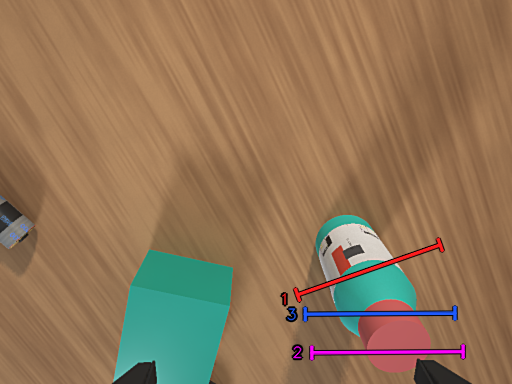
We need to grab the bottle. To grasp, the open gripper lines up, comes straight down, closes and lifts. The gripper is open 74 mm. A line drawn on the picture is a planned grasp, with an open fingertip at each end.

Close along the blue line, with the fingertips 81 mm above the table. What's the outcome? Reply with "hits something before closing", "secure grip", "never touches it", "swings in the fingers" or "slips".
secure grip
